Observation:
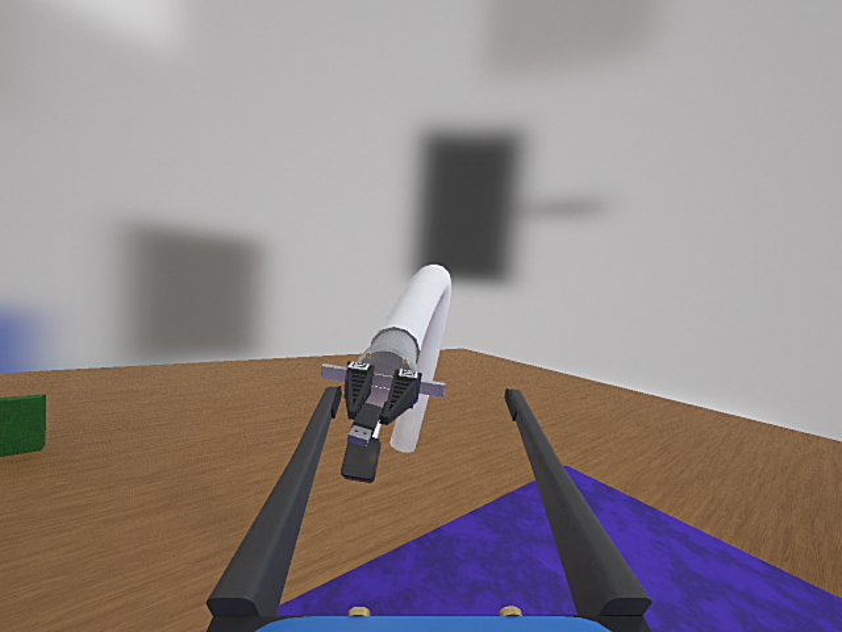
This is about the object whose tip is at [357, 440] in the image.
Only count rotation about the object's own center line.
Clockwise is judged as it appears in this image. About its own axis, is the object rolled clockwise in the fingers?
Yes
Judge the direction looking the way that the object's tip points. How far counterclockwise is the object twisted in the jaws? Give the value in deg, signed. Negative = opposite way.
7
